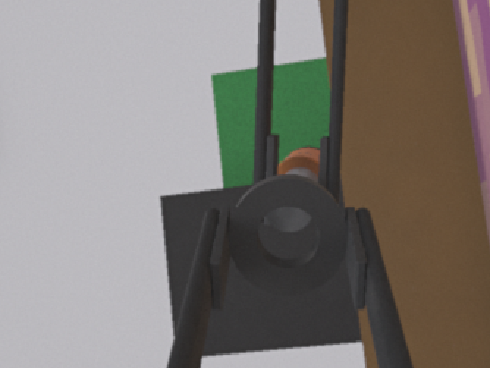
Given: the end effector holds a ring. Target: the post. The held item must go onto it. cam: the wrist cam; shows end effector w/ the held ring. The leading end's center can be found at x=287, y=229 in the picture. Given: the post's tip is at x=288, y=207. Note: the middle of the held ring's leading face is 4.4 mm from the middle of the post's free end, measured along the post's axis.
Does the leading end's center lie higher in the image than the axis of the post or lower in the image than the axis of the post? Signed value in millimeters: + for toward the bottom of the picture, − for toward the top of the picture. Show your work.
Leading end at x=287, y=229, post at x=288, y=207
Gap along the axis ≈ 4.4 mm
Pushed straight on, it lands at x=289, y=226
Its miss has a component of 19.3 px toward the bottom of the picture
Scale that way ≈ 3.49 px/mm
Offset = 19.3 / 3.49 = 5.5 mm
Answer: +5.5
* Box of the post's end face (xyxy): [264, 182, 313, 231]
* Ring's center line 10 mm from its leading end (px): x=288, y=237
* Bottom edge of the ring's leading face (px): x=287, y=284
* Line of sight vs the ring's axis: 12°
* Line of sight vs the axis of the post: 11°
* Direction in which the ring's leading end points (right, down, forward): [-0.01, -0.09, 1.00]
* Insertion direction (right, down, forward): [0.10, -0.09, 0.99]
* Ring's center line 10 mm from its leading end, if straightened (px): x=284, y=237
